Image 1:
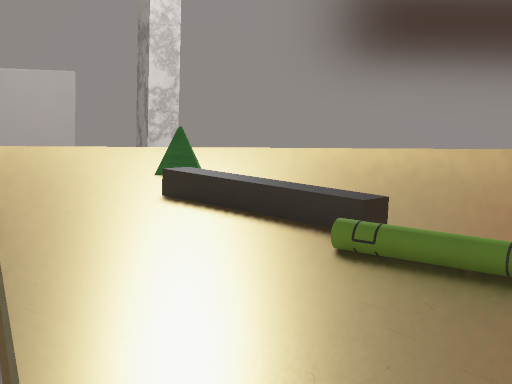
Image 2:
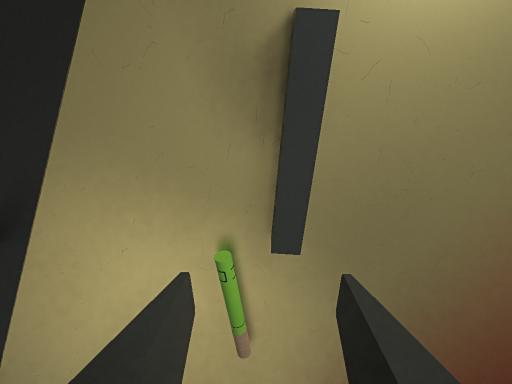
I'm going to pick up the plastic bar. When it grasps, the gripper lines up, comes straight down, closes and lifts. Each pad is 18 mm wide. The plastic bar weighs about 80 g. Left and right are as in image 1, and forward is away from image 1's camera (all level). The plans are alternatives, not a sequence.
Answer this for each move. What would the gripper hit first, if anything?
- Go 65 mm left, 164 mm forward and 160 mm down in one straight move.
The table
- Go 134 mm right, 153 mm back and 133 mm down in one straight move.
Nothing
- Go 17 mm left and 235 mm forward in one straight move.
Nothing
